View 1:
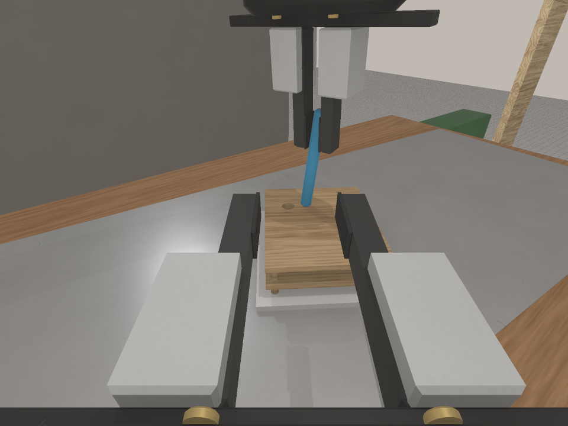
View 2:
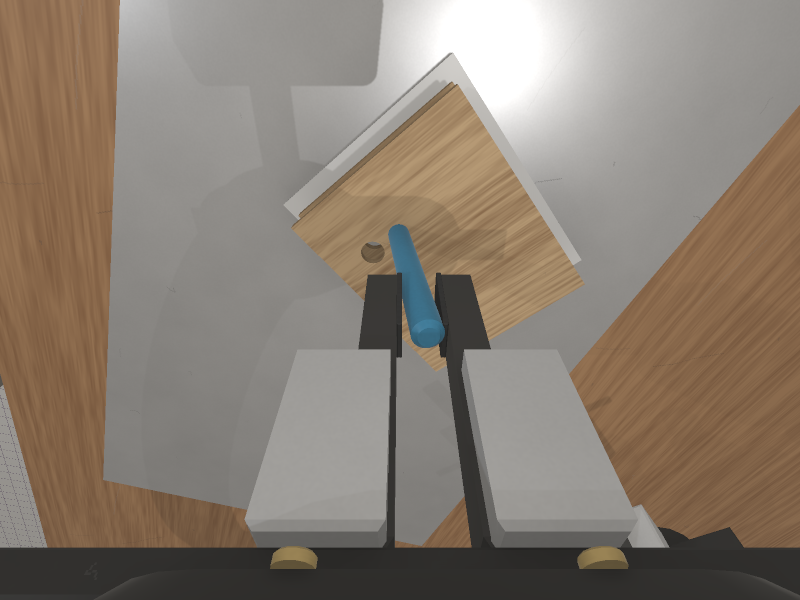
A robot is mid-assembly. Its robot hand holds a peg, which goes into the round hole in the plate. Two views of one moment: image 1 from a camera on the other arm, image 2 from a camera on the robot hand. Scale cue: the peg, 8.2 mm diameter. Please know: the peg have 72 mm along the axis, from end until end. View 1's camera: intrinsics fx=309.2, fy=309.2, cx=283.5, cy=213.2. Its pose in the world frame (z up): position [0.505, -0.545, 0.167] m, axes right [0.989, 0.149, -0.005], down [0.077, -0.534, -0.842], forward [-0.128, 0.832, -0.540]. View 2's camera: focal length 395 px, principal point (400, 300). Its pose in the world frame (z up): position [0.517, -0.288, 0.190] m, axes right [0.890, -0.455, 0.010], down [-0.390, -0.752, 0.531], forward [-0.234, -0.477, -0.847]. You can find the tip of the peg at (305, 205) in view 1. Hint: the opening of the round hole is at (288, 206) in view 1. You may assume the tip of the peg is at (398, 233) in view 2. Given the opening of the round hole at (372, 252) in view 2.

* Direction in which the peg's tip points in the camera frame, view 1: [-0.10, 0.83, 0.55]
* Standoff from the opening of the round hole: 0.4 mm

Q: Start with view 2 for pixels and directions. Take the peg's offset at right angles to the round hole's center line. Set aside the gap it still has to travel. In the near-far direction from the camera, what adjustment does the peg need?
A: Move it farther from the camera.
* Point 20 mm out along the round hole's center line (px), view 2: (370, 276)
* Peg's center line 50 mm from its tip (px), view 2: (415, 293)

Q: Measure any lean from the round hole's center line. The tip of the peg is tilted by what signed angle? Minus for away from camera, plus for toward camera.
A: -3°
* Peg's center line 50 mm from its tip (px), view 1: (315, 142)
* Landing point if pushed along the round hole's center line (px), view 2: (398, 232)
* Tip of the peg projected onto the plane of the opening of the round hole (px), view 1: (305, 205)

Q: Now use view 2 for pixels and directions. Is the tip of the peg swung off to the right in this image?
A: No.

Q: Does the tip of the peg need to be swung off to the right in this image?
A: Yes.
